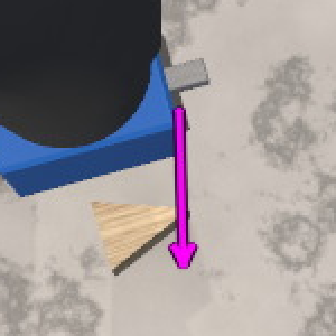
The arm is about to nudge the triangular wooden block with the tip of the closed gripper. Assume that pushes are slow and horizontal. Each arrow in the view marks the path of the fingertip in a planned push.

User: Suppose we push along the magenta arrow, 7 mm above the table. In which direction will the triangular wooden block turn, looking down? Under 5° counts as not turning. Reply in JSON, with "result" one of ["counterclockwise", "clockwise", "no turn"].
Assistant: {"result": "clockwise"}
